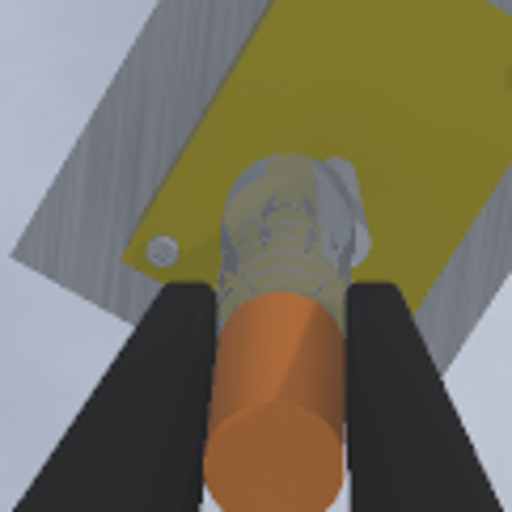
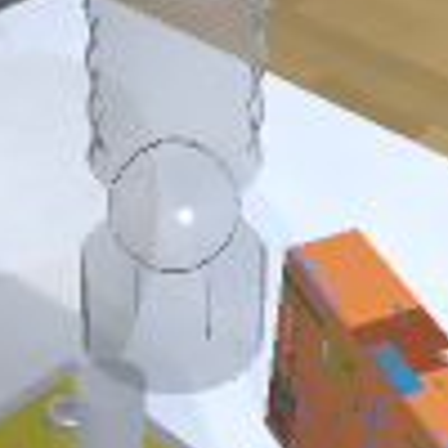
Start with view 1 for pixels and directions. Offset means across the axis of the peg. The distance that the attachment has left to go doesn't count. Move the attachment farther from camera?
Yes

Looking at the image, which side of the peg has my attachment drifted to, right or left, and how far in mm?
Left, 7.5 mm

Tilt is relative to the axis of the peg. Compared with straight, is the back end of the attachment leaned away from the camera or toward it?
Away from the camera
